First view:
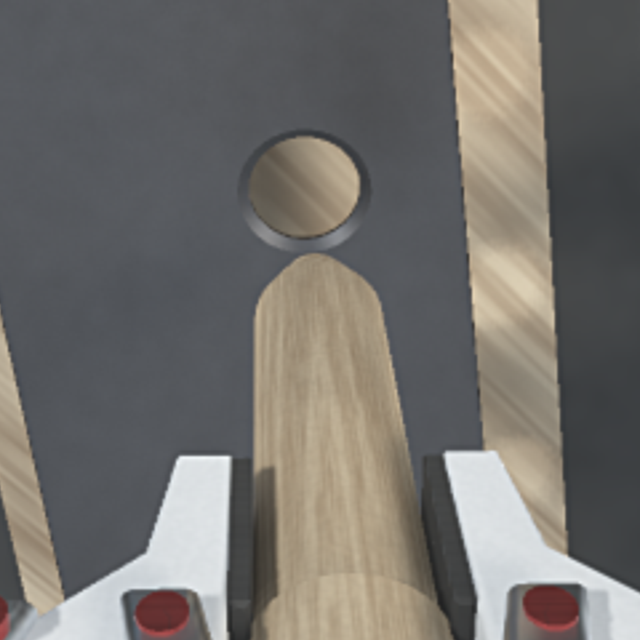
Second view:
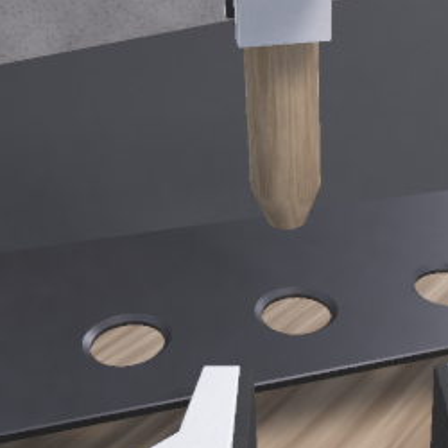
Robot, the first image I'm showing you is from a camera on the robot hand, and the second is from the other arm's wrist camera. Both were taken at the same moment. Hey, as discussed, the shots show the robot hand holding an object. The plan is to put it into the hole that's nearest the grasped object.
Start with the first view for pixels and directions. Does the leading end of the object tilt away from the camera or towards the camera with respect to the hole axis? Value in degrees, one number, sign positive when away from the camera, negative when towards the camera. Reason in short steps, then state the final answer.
If it were straight, the object would be seen about 28° from end-on
It's seen about 29° from end-on
Its rear end leans 29 - 28 = 1° away from the camera, so its leading end points towards the camera
So: -1
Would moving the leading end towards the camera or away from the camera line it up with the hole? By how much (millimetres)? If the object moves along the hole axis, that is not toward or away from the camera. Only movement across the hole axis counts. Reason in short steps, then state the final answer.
The first view: leading end at (315, 282), hole at (304, 192)
The second view: leading end at (286, 220), hole at (296, 309)
Let g be the gap along the axis, d the offset away from the first view's camera, and s the offset to the right in the first view
s ≈ 0.6 mm
In the first view it looks 13.2 mm out along the axis: 0.39 g + 0.92 d = 13.2
In the second view it looks 22.2 mm out along the axis: 0.83 g - 0.13 d - 0.54 s = 22.2
Solving: g = 27.6 mm, d = 2.7 mm
So: Towards, 2.7 mm
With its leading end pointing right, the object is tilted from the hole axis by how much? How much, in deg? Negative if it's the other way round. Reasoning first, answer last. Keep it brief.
Leading end at (315, 282)
50 mm back along its center line: (336, 511)
If it were straight, that would be at (332, 502)
The difference has a component of 3.2 px right
At about 9.41 px/mm, that's 3.2 / 9.41 = 0.3 mm
Its rear end leans asin(0.3 / 50) = 0° that way
So: 0
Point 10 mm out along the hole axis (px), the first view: (306, 216)
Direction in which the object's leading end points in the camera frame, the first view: [0.00, -0.34, 0.94]
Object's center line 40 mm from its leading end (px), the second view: (281, 71)
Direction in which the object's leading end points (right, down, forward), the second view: [0.03, 0.93, 0.37]
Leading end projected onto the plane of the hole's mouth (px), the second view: (287, 312)
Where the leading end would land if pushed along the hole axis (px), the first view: (309, 205)
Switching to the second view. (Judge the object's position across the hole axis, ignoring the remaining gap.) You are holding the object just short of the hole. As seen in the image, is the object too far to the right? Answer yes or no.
No
